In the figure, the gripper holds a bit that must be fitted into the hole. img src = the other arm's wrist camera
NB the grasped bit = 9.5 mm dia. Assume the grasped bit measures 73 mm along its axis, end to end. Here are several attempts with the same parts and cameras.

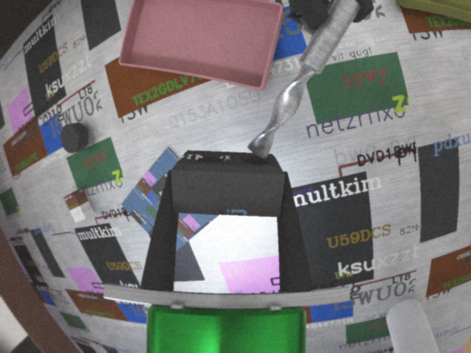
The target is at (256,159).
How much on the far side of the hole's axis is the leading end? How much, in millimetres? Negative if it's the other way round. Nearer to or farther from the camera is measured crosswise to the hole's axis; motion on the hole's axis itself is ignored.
3
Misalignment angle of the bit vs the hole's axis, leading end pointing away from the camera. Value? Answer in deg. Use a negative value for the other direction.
10
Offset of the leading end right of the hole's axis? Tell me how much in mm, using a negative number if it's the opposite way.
0
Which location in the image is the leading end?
(256,152)
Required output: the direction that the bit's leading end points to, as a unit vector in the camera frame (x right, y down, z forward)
[-0.46, 0.75, 0.47]

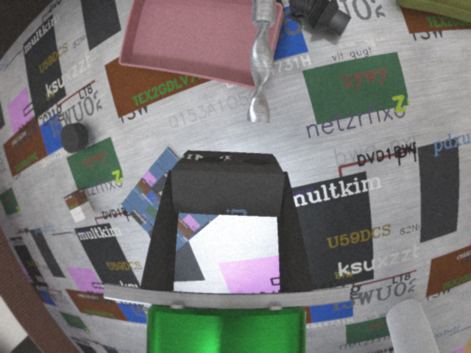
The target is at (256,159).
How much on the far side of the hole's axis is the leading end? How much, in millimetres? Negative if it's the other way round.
4
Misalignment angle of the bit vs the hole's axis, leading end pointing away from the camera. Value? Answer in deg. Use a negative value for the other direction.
0
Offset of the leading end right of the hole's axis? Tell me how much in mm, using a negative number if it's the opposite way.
0
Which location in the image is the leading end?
(258,121)
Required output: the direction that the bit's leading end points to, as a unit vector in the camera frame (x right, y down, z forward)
[-0.04, 0.94, 0.34]

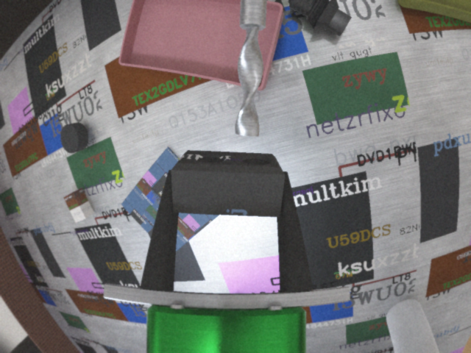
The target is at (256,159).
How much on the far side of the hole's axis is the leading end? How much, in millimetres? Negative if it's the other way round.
-4
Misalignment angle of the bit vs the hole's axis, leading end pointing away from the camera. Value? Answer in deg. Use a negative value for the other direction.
3
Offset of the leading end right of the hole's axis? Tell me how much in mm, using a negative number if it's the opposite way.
-4
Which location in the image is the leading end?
(246,134)
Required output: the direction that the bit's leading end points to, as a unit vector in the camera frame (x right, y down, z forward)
[-0.04, 0.92, 0.39]

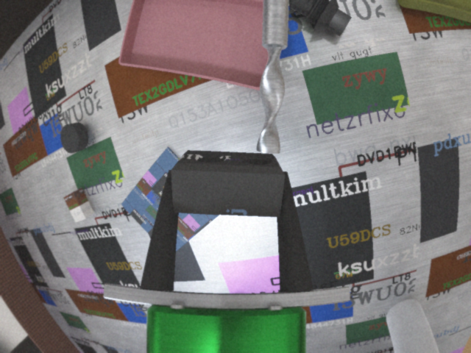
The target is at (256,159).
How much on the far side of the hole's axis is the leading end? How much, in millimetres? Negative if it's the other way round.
-2
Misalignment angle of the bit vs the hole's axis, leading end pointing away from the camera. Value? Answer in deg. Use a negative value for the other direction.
2
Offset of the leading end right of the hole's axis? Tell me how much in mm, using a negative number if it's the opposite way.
5
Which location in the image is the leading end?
(268,151)
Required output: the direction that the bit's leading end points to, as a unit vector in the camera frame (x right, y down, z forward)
[-0.03, 0.93, 0.37]

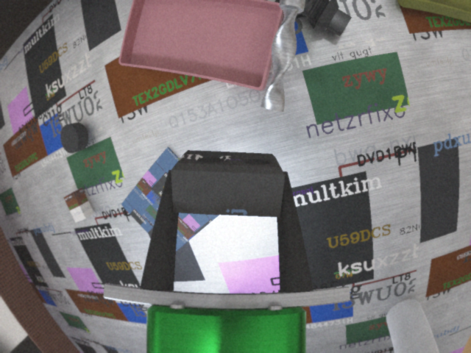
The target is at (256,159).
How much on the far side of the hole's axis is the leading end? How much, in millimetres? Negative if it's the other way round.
2
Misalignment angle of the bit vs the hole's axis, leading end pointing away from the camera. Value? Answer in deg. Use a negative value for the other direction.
7
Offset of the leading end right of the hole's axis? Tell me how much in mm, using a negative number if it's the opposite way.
5
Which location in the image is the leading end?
(272,108)
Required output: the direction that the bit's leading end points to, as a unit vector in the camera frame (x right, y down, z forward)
[-0.16, 0.88, 0.45]

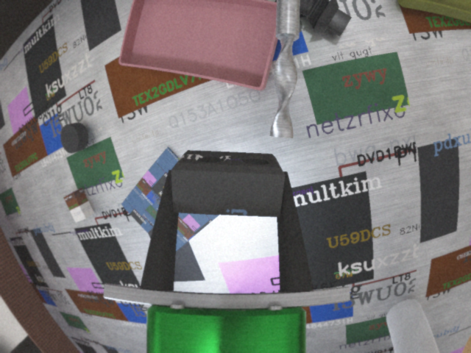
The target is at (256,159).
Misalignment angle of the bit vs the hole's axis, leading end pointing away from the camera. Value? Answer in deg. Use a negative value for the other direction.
-5
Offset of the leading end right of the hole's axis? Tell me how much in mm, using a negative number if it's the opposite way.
9
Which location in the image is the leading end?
(281,137)
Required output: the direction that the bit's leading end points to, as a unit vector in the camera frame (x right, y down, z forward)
[-0.05, 0.96, 0.26]
